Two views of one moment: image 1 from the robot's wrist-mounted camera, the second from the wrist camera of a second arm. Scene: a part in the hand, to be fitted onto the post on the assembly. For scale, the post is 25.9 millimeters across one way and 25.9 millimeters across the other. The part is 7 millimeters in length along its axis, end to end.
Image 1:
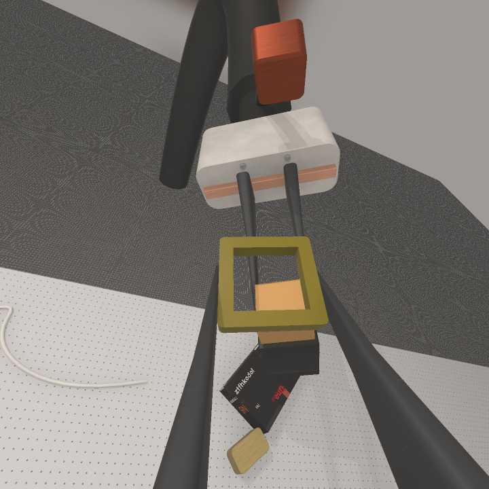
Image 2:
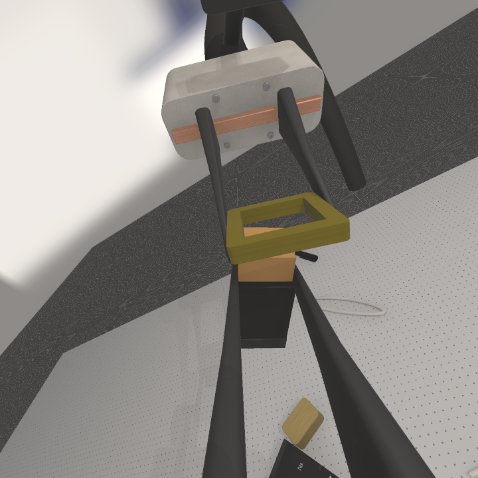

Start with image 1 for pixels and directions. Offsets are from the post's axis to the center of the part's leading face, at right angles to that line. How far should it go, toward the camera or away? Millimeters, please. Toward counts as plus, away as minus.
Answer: +6 mm
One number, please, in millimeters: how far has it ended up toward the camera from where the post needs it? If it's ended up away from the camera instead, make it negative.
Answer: -6 mm
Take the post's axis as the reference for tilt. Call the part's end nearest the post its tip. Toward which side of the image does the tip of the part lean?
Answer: Left
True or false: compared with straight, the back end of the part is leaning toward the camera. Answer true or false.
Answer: true
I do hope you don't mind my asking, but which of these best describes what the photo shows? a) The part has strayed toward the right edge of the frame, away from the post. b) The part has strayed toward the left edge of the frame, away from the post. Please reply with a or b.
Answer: b
